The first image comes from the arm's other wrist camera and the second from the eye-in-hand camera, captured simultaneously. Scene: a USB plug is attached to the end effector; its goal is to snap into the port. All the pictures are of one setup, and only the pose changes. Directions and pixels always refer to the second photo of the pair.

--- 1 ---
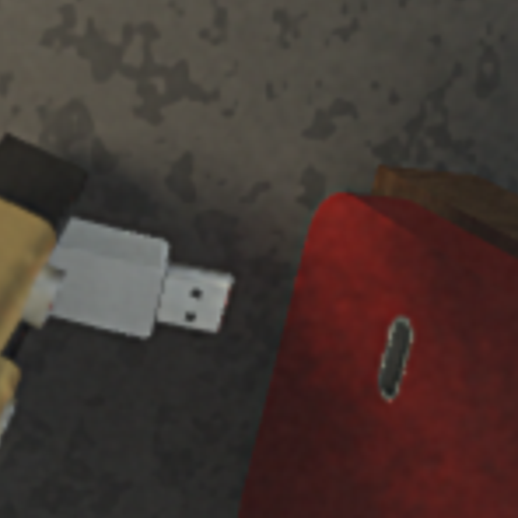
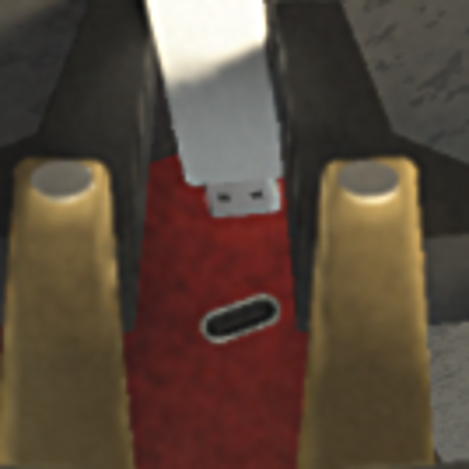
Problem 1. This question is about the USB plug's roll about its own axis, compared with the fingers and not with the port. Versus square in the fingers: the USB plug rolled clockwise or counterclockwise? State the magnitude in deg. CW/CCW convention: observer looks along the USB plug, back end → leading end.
Clockwise, 1°

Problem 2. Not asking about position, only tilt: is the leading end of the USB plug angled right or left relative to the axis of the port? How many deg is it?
Right, 9°

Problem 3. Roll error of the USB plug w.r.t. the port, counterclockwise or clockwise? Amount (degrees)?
Clockwise, 22°

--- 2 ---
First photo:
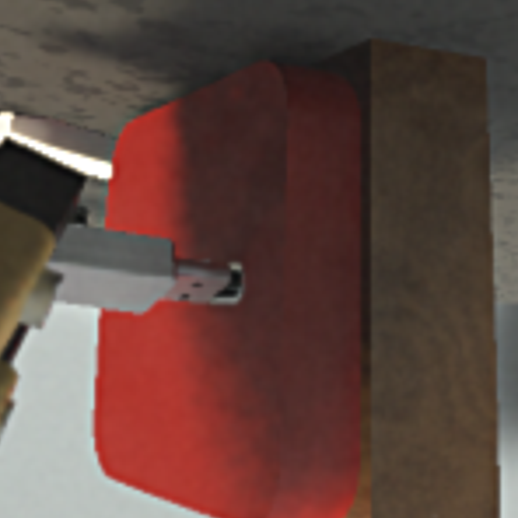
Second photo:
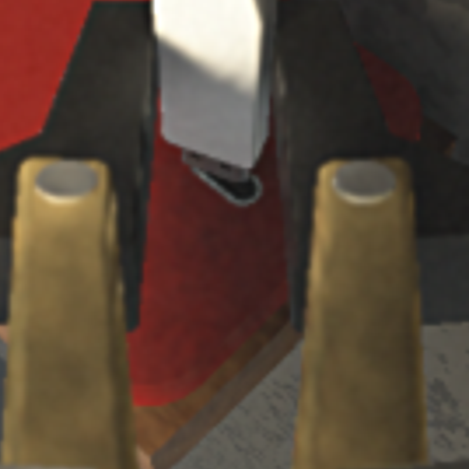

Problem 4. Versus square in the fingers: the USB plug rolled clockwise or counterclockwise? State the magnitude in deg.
Clockwise, 22°

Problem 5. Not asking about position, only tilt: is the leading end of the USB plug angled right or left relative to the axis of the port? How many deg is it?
0°

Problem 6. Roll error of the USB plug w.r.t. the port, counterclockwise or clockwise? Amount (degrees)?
Counterclockwise, 21°

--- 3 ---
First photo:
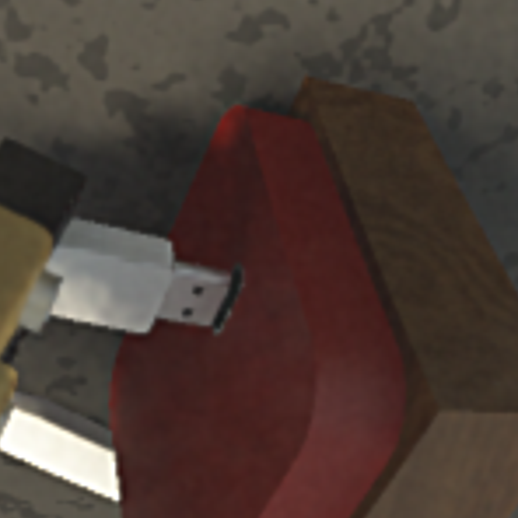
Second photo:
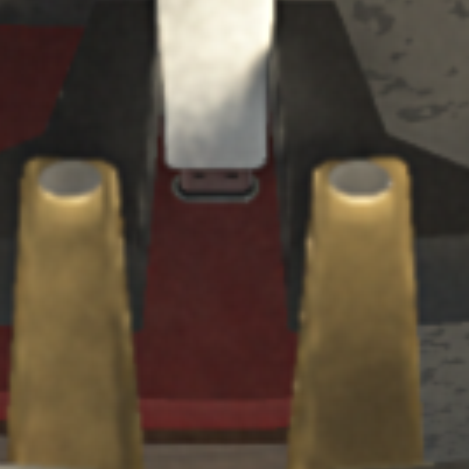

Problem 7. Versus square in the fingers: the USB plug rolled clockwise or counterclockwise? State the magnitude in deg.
0°

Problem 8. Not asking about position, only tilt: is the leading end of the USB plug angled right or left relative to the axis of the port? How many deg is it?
0°

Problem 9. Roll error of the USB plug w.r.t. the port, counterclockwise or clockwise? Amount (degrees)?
0°
